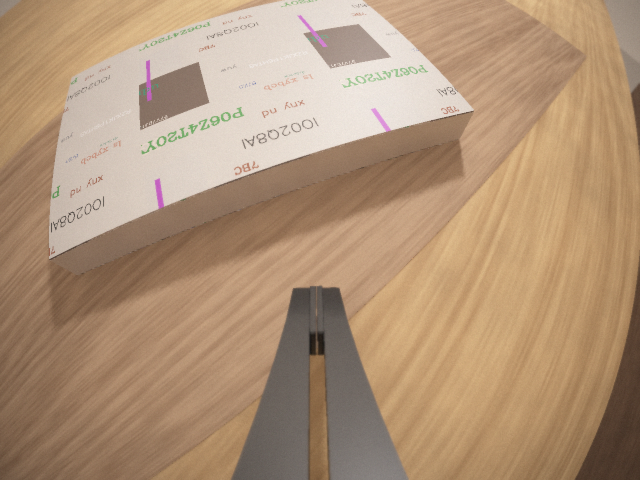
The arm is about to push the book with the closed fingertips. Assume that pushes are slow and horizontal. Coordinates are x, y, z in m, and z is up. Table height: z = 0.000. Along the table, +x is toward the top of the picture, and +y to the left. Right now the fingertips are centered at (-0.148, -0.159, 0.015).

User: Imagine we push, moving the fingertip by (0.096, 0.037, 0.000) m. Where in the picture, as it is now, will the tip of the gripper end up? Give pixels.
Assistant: (241, 96)

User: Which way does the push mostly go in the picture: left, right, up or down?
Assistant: up

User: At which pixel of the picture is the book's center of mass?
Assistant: (232, 86)

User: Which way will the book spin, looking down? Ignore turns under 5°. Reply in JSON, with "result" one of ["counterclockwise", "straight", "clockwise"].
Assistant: {"result": "straight"}

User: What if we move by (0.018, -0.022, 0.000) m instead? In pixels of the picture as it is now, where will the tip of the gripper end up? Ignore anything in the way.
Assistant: (379, 247)
